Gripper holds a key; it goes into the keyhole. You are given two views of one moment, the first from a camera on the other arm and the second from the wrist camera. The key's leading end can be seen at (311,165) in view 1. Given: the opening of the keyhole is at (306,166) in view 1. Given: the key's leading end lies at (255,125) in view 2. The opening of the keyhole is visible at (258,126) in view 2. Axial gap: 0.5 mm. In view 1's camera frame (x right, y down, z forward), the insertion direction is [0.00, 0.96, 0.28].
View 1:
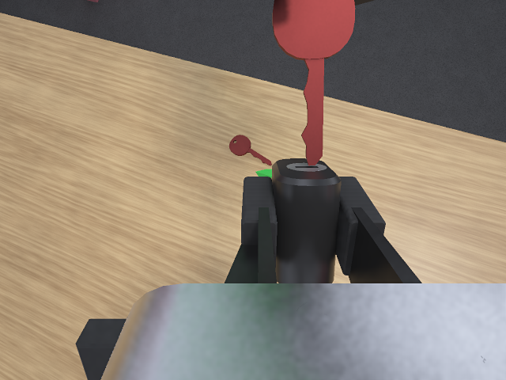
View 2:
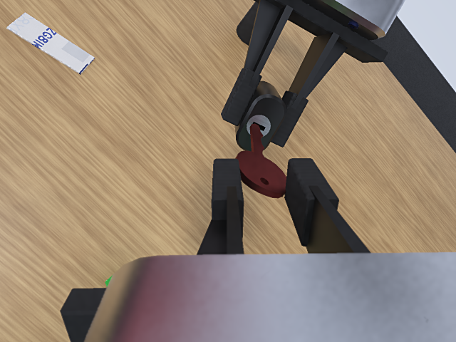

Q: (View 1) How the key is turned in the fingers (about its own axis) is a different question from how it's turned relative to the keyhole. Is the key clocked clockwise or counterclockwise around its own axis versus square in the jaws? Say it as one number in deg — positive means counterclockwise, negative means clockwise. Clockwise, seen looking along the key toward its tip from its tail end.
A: -27

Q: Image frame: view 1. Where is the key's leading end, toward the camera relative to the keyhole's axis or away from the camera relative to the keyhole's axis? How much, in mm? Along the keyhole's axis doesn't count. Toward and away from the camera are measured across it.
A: Away, 0.5 mm

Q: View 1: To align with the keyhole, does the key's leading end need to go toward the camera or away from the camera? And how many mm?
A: Toward, 0.5 mm

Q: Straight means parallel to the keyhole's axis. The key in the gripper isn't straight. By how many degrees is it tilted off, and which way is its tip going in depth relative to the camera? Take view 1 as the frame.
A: 6°, tip toward the camera

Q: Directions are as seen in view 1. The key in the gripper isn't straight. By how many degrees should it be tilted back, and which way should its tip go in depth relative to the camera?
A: 6°, tip away from the camera

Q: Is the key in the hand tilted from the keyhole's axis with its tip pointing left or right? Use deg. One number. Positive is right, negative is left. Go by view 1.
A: 2
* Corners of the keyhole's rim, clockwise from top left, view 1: (294,166), (317,166), (318,167), (295,167)
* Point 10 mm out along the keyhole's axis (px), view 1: (307,135)
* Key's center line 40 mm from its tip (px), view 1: (312,31)
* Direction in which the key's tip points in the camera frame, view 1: [0.02, 0.99, 0.17]
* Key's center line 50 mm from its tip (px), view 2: (262,181)
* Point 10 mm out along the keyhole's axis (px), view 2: (260,133)
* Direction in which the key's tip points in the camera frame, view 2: [0.02, -0.56, 0.83]
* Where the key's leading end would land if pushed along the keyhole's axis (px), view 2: (255,125)
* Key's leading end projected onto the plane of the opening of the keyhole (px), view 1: (311,166)

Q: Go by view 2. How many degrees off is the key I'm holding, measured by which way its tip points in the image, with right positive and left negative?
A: 3°

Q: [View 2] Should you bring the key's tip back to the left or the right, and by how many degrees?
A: The left, 3°
